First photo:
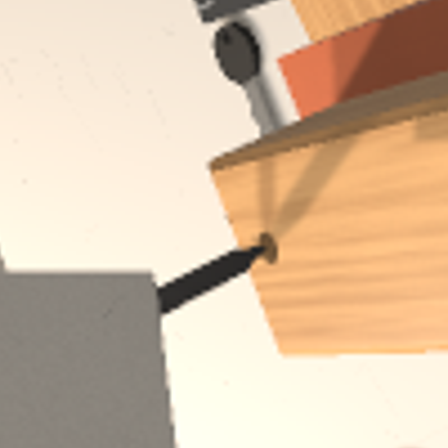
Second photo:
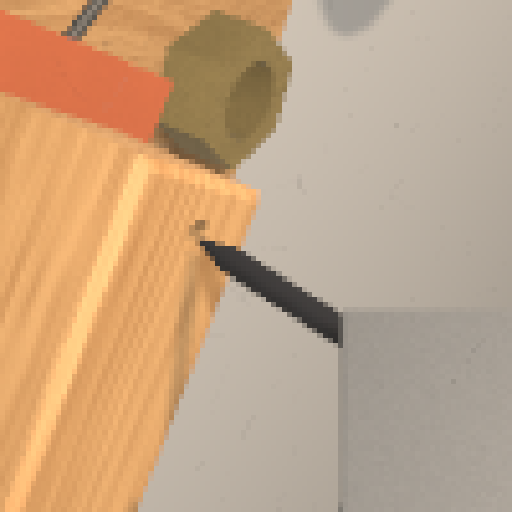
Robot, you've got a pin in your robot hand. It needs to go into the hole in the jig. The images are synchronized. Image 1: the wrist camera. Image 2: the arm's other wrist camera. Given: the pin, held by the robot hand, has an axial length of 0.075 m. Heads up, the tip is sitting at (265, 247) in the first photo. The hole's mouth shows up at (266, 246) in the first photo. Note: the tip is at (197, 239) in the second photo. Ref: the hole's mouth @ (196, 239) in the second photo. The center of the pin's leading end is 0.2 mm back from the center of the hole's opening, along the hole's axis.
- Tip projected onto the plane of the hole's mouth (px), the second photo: (196, 238)
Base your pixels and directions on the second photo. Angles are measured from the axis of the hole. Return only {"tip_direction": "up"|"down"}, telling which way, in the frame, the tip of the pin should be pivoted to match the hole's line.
{"tip_direction": "down"}
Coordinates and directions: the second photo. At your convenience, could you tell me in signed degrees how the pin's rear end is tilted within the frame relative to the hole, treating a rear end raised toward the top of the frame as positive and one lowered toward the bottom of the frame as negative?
-7°
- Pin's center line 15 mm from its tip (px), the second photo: (285, 295)
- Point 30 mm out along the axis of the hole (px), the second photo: (390, 328)
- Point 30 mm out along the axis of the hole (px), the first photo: (98, 330)
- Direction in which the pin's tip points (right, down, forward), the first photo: [0.79, -0.36, 0.49]
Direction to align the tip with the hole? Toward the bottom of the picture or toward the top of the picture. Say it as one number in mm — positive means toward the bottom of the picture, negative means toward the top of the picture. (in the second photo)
0
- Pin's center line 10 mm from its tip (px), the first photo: (217, 272)
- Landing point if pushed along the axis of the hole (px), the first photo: (265, 247)
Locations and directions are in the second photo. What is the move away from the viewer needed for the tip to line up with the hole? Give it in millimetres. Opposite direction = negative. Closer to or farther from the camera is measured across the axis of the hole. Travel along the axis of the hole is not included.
0
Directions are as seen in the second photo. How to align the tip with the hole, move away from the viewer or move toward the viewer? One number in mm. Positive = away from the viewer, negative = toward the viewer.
0
